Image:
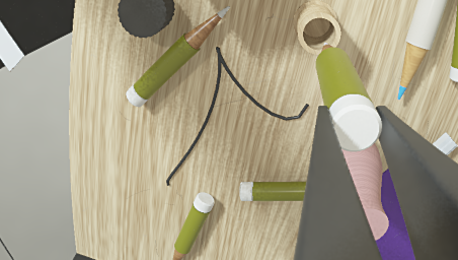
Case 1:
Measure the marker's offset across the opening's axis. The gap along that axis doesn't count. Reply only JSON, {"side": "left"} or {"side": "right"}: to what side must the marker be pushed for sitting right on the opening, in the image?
{"side": "left"}

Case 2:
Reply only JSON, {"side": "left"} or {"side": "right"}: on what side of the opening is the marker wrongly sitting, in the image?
{"side": "right"}

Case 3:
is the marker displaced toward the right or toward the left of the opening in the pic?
toward the right
